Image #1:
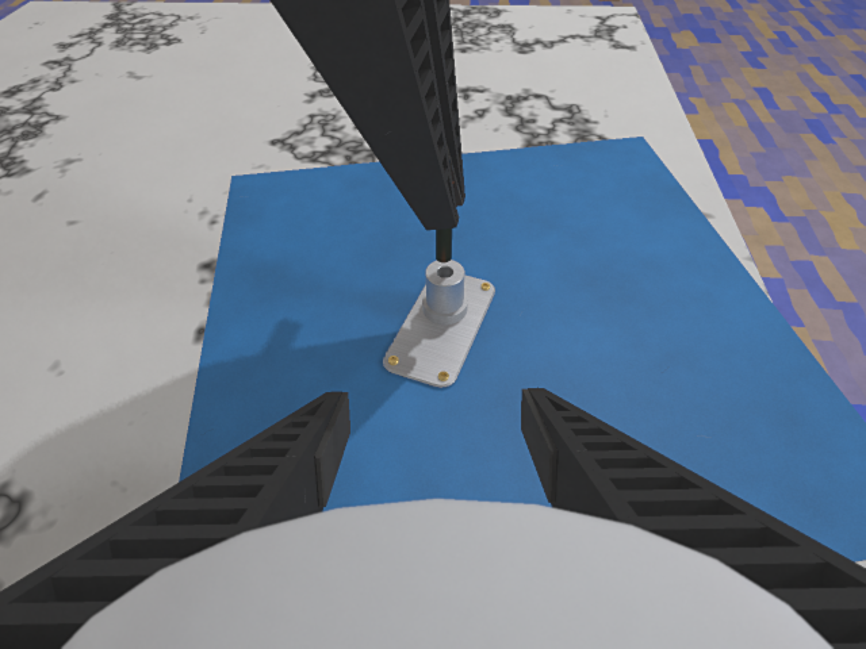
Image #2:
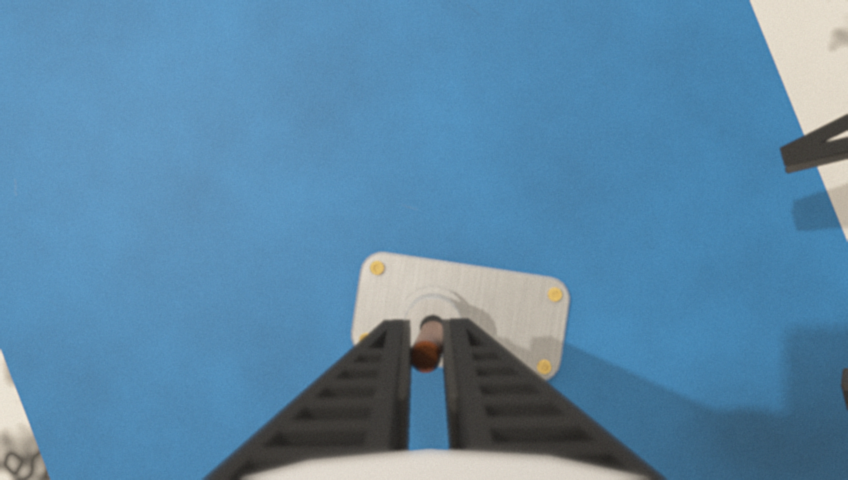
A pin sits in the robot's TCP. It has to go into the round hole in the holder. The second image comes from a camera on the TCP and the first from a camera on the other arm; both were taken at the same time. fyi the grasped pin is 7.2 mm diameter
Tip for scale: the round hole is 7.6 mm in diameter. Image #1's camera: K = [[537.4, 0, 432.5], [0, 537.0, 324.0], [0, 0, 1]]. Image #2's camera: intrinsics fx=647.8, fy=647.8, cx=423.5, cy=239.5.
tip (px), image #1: (443, 259)
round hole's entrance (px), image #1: (445, 271)
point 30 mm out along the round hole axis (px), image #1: (445, 218)
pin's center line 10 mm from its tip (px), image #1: (443, 241)
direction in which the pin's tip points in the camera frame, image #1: [0.00, 0.69, 0.72]
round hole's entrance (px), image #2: (432, 328)
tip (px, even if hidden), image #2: (432, 333)
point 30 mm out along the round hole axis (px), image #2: (433, 343)
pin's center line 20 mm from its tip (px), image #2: (429, 344)
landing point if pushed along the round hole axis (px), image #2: (432, 330)
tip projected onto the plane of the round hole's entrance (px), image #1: (443, 271)

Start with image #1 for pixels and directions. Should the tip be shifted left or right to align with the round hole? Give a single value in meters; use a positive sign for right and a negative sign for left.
0.0007

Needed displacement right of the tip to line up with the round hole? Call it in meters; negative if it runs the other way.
0.0007

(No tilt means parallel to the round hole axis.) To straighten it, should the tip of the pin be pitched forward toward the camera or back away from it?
The tip should be pitched back away from the camera.

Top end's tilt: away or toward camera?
away

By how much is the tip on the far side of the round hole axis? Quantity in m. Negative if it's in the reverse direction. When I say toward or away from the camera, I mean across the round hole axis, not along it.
0.0001
